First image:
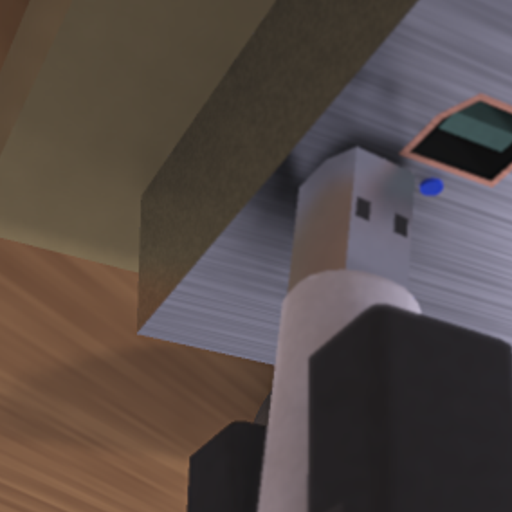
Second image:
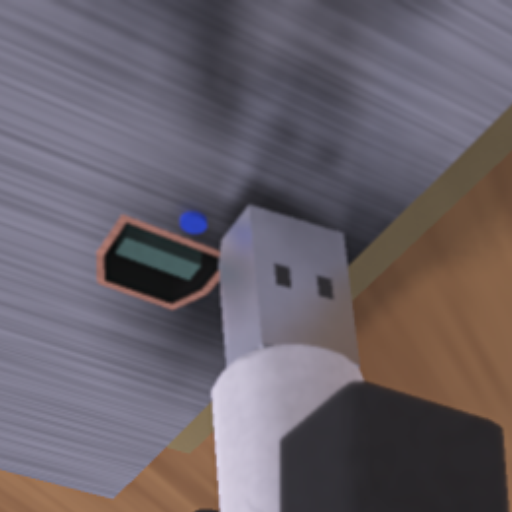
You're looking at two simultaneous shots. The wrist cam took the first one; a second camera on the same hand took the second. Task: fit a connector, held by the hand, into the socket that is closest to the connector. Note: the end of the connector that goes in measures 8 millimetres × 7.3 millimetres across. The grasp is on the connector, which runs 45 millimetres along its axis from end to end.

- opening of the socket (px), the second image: (157, 267)
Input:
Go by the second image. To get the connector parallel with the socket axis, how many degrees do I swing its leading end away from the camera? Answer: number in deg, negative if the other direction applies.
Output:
+1
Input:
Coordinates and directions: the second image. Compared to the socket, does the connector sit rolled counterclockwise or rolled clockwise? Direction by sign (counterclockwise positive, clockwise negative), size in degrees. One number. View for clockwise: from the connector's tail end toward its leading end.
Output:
0
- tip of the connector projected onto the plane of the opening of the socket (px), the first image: (362, 174)
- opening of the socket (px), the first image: (479, 140)
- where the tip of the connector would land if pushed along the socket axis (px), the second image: (273, 237)
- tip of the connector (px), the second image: (273, 245)
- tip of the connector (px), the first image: (362, 181)
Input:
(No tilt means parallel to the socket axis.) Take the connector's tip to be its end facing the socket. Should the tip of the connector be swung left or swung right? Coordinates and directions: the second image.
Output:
It should be swung right.
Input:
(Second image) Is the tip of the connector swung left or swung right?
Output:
It's swung left.
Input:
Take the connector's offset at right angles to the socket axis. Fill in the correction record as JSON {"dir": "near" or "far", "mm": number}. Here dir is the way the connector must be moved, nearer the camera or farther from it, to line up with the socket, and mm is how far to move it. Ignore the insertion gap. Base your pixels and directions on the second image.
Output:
{"dir": "far", "mm": 5}
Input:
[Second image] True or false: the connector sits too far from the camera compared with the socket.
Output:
False
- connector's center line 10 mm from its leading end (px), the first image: (353, 284)
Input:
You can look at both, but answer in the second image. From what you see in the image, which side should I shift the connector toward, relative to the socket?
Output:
The left
